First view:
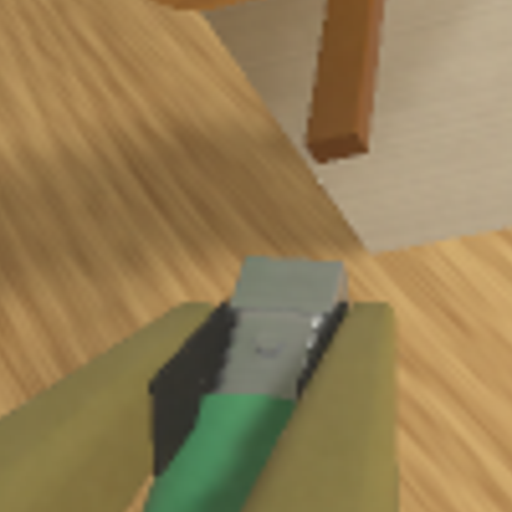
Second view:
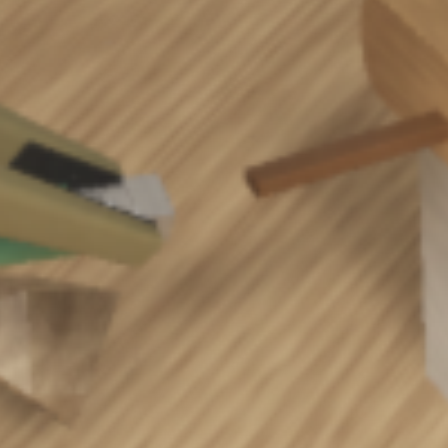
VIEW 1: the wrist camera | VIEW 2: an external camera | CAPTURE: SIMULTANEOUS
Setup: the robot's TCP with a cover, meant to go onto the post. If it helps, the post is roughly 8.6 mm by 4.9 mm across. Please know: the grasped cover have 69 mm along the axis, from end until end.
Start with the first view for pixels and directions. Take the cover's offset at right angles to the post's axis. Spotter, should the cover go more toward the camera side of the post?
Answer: Yes
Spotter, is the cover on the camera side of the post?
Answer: No
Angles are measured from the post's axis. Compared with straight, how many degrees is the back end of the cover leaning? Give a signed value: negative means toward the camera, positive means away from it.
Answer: -8°
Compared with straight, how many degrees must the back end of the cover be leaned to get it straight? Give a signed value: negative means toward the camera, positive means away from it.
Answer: +8°
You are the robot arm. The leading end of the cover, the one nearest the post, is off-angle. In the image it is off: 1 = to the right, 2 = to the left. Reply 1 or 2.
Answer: 1
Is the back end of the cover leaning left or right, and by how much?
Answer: Left, 5°
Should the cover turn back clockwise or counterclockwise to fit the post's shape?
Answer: counterclockwise
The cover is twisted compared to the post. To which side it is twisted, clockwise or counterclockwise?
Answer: Clockwise
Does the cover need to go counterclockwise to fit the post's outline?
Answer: Yes
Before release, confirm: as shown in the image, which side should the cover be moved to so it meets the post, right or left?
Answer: Right
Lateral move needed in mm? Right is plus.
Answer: 2.6 mm
